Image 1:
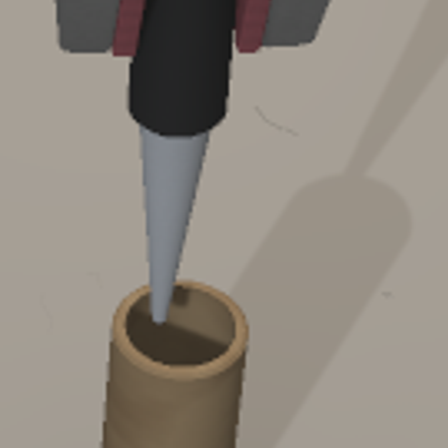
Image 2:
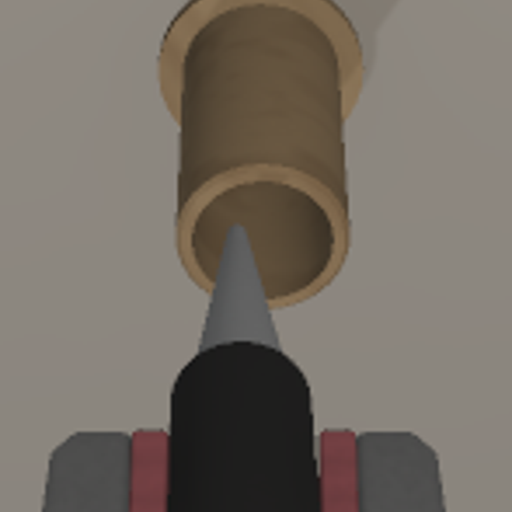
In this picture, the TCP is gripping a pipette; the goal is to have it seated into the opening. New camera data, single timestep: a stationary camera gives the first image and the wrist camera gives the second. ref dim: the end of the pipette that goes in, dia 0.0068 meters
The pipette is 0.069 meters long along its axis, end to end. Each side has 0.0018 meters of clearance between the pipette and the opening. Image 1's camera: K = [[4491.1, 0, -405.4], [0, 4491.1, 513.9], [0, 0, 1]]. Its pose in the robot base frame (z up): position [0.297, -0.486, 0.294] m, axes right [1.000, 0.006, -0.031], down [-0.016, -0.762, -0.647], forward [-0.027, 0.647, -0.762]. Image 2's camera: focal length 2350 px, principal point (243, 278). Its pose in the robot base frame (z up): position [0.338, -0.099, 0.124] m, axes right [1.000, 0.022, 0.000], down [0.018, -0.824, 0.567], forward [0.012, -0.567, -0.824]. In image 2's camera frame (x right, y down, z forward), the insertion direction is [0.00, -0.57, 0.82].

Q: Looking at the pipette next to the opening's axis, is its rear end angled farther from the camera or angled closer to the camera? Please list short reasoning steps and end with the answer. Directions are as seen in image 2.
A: If it were straight, the pipette would be seen about 33° from end-on
It's seen about 26° from end-on
Its rear end leans 33 - 26 = 7° closer to the camera, so its leading end points farther from the camera
So: Closer
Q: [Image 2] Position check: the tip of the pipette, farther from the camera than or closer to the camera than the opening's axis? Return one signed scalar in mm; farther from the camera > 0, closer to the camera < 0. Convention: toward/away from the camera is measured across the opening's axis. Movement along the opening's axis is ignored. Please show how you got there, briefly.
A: Image 2: leading end at (236, 233), opening at (262, 241)
Image 1: leading end at (159, 318), opening at (180, 326)
Let g be the gap along the axis, d the offset away from image 2's camera, and s the offset to the right in image 2
s ≈ -1.9 mm
In image 2 it looks -0.6 mm out along the axis: 0.55 g + 0.83 d + 0.01 s = -0.6
In image 1 it looks 0.6 mm out along the axis: 0.68 g - 0.72 d + 0.13 s = 0.6
Solving: g = 0.3 mm, d = -0.9 mm
So: -0.9
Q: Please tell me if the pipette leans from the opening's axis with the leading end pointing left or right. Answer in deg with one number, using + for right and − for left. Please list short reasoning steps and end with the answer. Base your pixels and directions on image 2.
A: Leading end at (236, 233)
30 mm back along its center line: (241, 442)
If it were straight, that would be at (235, 494)
The difference has a component of 6.7 px right
At about 15.94 px/mm, that's 6.7 / 15.94 = 0.4 mm
Its rear end leans asin(0.4 / 30) = 1° that way, so its leading end points left
So: -1
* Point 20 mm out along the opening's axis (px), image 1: (195, 178)
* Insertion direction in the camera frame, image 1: [0.03, 0.65, 0.76]
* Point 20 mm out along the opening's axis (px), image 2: (264, 406)
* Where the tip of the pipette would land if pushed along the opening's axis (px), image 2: (236, 231)
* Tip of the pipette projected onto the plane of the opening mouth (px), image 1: (159, 319)
